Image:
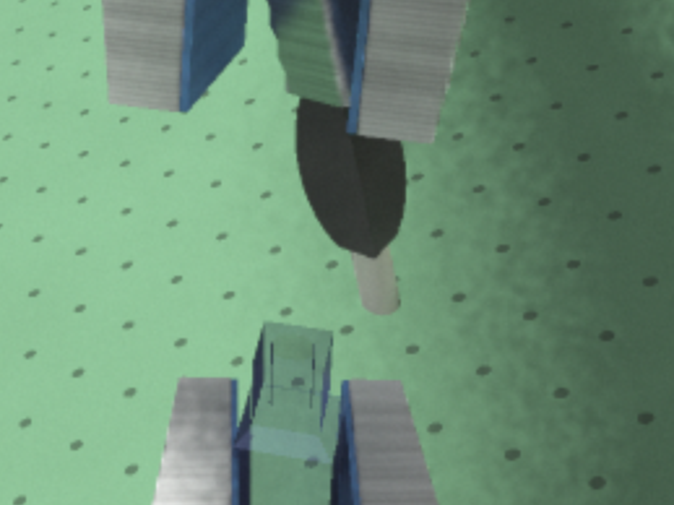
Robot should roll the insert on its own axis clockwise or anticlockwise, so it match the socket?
anticlockwise

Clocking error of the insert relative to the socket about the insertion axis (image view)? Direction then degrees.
CW 26 deg

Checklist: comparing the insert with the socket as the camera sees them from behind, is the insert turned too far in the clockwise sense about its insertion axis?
Yes

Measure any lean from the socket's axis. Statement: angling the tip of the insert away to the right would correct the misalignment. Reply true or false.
false

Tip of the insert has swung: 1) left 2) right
2

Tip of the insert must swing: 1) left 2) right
1

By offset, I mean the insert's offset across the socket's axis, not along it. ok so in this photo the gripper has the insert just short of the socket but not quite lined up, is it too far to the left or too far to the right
too far to the right

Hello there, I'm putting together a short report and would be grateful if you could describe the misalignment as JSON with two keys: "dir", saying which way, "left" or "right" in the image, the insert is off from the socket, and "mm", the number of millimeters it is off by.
{"dir": "right", "mm": 7.7}
